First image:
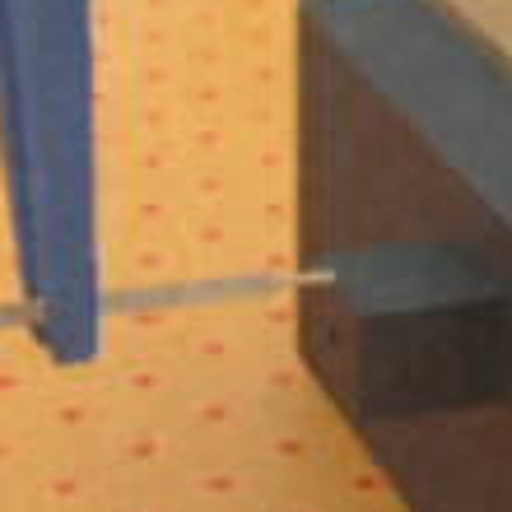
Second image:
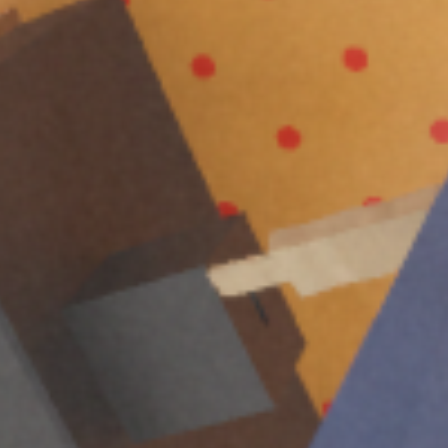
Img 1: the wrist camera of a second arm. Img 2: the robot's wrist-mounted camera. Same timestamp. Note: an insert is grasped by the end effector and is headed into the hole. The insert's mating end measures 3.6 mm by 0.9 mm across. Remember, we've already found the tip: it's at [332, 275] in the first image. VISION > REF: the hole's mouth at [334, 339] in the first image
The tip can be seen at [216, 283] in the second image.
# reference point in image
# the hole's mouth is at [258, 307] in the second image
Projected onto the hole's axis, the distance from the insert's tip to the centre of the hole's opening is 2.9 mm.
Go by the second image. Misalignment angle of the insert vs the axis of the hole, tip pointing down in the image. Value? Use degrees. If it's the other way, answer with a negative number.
-2
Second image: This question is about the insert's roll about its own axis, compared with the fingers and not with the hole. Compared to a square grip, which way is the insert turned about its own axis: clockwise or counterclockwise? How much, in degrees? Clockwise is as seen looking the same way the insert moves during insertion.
Hard to tell from this view: somewhere between 21° clockwise and 25° counterclockwise. A closer look or another angle would help.
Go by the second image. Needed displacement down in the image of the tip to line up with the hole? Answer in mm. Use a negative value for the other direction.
3.1
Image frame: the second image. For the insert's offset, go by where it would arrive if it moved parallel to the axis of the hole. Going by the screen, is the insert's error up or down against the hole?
The error is up on the screen.
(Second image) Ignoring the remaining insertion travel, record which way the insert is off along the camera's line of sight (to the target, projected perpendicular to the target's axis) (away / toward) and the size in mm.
Toward, 13.1 mm
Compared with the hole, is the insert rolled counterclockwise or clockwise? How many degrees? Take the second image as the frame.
Unclear from this view: somewhere between 3° clockwise and 43° counterclockwise. A closer look or another angle would help.
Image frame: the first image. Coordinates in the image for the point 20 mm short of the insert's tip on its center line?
[138, 298]
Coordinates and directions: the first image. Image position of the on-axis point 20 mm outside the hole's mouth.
[152, 365]
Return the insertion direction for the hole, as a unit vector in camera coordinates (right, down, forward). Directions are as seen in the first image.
[0.94, -0.16, 0.30]
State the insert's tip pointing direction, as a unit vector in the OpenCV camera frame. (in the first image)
[0.95, -0.15, 0.28]
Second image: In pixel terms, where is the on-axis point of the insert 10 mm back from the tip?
[320, 255]
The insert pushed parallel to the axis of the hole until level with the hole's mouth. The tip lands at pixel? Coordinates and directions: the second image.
[187, 292]
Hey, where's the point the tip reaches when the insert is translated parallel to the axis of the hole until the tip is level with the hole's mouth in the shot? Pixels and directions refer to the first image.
[359, 271]
